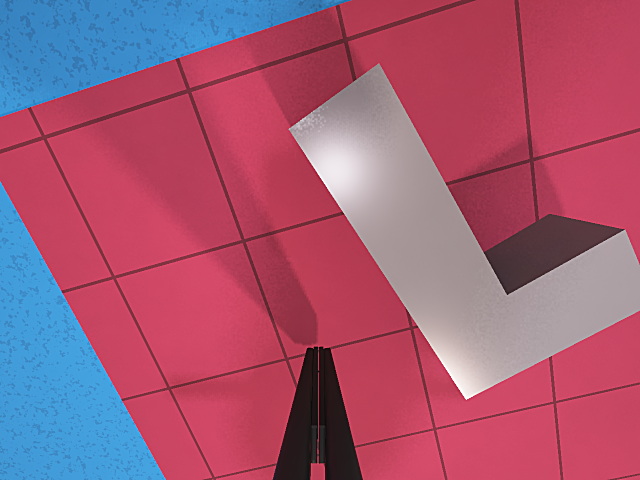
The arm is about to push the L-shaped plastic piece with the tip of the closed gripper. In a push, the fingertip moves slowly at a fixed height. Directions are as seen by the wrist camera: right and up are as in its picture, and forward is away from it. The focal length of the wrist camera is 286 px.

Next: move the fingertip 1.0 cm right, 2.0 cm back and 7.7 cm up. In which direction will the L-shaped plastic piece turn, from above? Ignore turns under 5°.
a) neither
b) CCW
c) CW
c

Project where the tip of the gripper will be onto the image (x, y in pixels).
(348, 157)

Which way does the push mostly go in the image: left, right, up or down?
up

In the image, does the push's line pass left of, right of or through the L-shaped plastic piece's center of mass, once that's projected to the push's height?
Left of it

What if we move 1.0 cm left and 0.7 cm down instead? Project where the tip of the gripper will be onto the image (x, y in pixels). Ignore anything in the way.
(292, 378)
